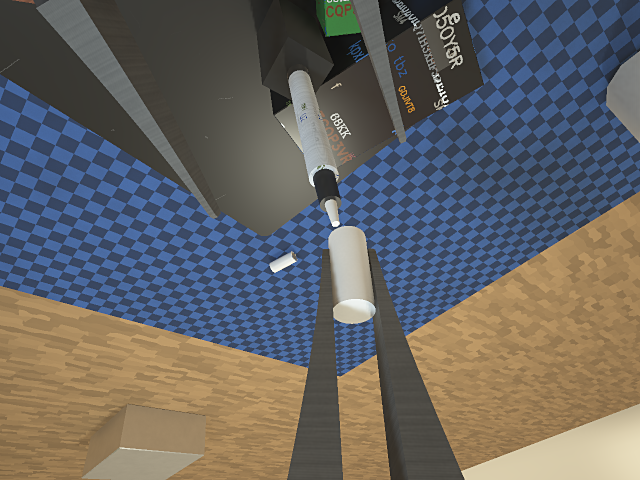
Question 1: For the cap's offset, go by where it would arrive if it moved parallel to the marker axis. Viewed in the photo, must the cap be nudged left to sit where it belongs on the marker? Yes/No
Yes
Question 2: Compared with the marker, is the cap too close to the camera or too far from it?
Too close
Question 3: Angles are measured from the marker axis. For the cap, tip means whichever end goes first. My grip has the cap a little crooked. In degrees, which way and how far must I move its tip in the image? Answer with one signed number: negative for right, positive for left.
7°
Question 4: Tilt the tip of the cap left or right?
Left
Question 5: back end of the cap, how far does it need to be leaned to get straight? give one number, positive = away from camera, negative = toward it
+2°
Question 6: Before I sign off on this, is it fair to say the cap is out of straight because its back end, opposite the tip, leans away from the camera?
No
